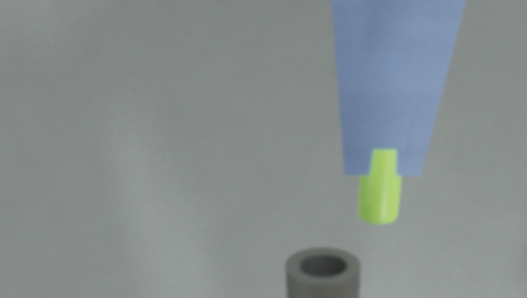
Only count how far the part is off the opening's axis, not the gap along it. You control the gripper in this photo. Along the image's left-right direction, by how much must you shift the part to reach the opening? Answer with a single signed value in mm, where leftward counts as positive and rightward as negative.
+6 mm

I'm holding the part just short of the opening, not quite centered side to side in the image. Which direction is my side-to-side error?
Rightward.

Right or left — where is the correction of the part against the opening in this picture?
Left

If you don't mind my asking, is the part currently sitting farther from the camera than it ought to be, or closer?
farther
